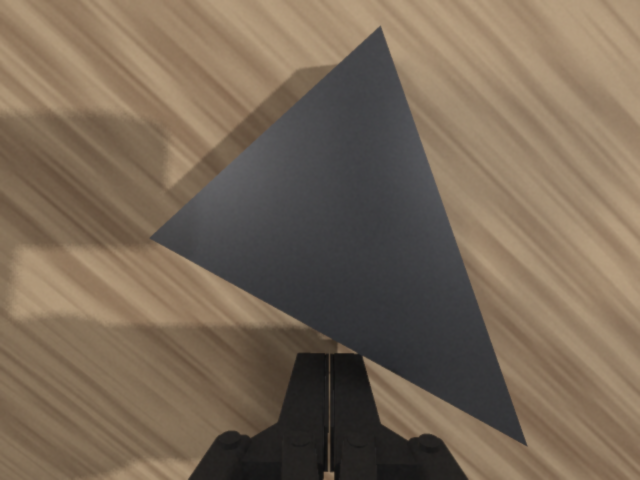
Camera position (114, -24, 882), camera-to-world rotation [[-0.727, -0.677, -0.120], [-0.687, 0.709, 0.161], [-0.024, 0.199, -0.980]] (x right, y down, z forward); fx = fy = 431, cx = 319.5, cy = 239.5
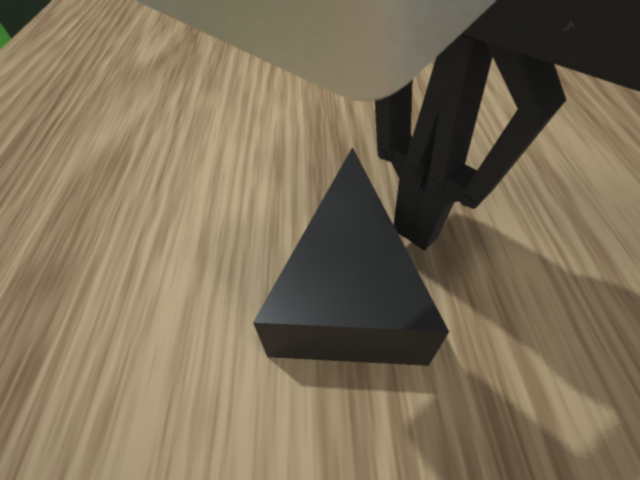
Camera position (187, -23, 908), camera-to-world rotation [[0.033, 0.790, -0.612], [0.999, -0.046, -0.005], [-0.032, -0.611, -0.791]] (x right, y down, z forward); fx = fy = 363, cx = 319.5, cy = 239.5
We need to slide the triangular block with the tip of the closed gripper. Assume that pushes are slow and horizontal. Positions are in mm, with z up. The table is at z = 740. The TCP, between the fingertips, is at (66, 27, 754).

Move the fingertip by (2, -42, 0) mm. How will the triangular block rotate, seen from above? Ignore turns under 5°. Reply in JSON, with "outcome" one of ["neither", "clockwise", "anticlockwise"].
{"outcome": "anticlockwise"}
